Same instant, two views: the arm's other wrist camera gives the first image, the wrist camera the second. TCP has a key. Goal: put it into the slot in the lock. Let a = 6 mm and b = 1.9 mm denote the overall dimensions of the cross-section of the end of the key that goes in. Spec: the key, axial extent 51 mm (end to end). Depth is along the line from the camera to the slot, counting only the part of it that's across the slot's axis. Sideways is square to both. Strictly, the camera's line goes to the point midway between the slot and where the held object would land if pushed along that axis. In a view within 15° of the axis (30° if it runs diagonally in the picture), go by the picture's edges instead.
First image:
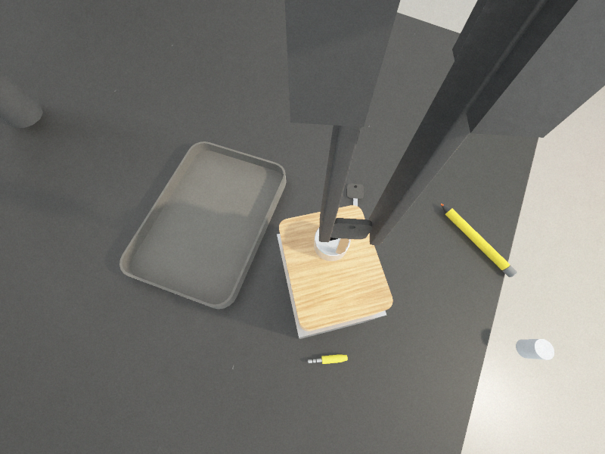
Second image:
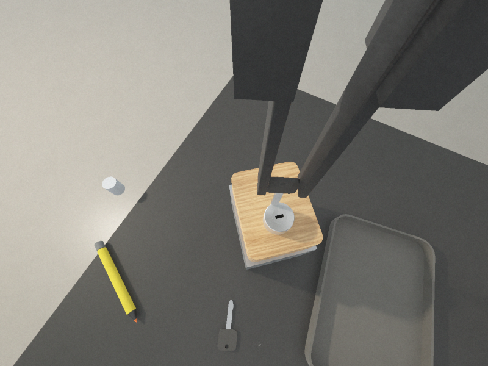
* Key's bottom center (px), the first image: (339, 252)
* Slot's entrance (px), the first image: (332, 238)
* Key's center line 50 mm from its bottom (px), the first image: (352, 221)
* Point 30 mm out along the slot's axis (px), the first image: (338, 220)
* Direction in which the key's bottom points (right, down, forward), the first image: [-0.02, 0.38, 0.92]
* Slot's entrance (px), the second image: (279, 216)
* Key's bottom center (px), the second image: (273, 204)
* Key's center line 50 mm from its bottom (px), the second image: (284, 179)
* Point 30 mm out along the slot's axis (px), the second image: (286, 205)
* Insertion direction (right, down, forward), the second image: [-0.02, 0.38, 0.92]
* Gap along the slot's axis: 0.1 mm
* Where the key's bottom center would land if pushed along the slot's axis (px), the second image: (273, 204)
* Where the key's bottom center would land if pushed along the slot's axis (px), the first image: (339, 252)

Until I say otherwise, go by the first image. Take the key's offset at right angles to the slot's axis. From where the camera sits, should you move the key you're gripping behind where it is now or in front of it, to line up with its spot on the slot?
Behind

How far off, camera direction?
7.9 mm too close to the camera.

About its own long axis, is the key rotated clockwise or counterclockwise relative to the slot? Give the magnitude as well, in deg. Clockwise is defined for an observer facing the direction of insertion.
Can't tell exactly from this view: somewhere between 31° clockwise and 3° clockwise. I'd look again from closer, or from another side.

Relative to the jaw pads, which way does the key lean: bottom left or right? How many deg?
0°

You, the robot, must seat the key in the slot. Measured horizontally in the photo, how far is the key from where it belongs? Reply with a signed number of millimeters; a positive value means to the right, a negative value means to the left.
+7.4 mm

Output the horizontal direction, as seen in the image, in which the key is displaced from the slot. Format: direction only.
right

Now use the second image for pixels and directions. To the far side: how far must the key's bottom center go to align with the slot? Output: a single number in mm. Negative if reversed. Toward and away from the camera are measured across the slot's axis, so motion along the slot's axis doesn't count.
-6.9
